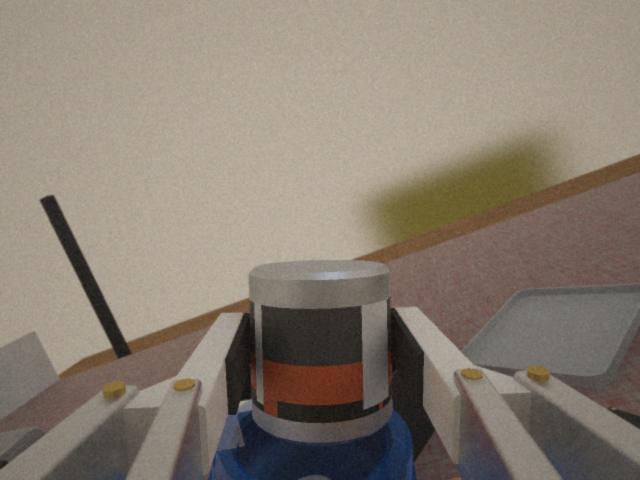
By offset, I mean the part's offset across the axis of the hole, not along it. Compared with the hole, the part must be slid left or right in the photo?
Left

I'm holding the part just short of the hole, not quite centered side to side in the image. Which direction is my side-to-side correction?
Leftward.

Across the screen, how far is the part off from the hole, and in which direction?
4 mm to the right

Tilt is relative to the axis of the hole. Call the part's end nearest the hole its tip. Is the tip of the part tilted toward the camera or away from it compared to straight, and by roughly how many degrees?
Toward the camera, 6.6°

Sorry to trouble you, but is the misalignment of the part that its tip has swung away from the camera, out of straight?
No

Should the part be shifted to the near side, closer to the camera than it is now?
Yes
